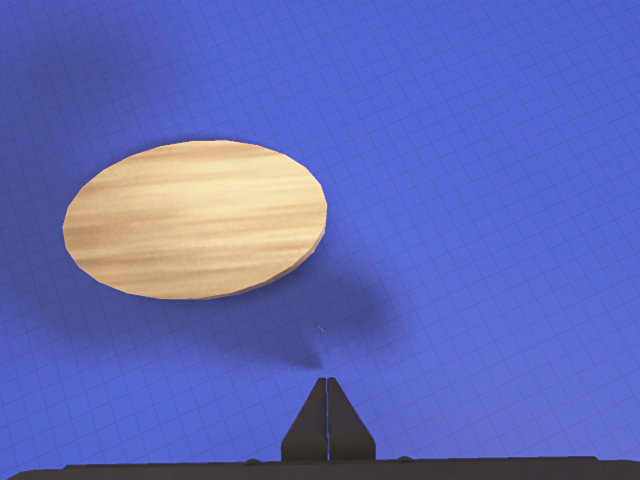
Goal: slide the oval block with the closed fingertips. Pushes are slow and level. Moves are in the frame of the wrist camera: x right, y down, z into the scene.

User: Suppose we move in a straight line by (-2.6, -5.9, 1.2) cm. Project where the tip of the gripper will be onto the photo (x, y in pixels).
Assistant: (264, 233)

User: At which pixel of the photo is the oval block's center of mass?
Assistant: (200, 220)

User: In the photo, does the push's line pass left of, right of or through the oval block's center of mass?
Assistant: Right of it

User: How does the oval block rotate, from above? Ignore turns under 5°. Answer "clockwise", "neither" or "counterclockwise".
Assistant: counterclockwise
